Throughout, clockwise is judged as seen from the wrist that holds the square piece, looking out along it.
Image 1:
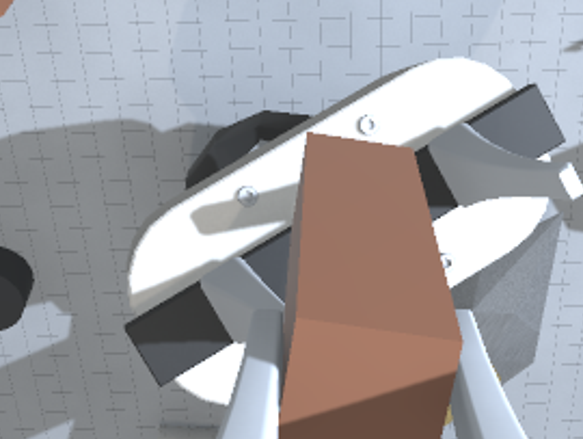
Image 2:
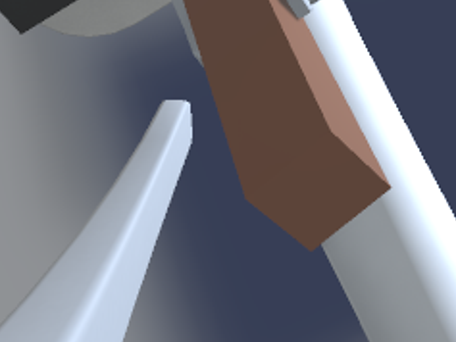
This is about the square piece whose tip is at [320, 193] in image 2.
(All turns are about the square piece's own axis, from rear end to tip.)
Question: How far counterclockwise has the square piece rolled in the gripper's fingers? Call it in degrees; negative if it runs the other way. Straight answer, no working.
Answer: -9.2
